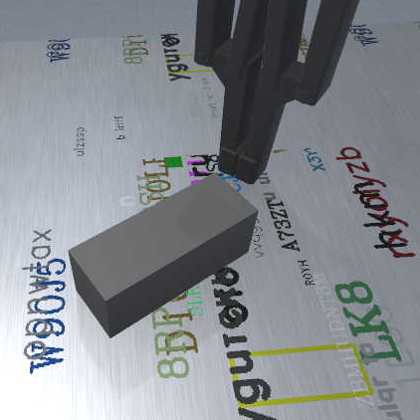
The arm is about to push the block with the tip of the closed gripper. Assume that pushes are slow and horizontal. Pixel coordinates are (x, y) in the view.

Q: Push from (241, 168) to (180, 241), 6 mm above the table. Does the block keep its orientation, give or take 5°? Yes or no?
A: Yes
